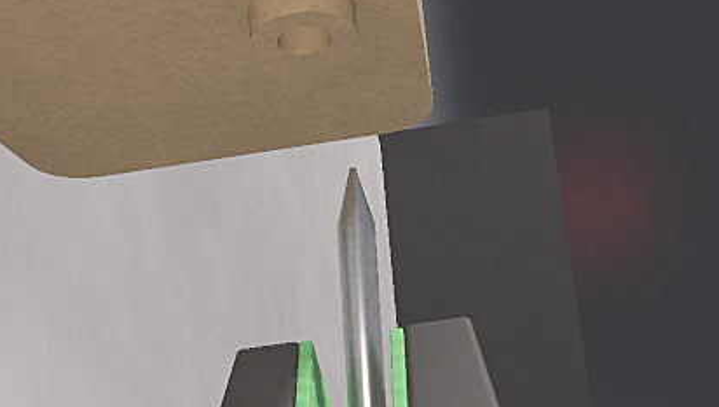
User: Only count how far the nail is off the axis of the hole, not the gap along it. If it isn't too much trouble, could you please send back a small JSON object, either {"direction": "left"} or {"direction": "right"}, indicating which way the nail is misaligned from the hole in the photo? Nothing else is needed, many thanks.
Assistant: {"direction": "right"}
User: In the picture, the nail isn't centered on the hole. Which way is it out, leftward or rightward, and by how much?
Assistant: Rightward, 3.5 mm
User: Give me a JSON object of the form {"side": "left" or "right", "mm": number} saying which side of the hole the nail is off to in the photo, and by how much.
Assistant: {"side": "right", "mm": 3.5}
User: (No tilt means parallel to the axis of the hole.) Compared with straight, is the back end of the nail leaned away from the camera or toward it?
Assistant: Away from the camera
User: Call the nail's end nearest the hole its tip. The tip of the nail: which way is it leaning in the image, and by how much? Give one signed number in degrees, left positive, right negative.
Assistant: -2.2°
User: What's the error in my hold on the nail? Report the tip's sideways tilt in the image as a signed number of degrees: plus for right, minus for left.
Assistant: 2.2°
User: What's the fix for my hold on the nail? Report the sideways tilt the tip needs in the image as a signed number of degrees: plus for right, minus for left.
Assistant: -2.2°
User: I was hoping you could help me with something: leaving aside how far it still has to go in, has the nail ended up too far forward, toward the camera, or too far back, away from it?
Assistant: back
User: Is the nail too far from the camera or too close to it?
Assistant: Too far from the camera, by 23.3 mm.
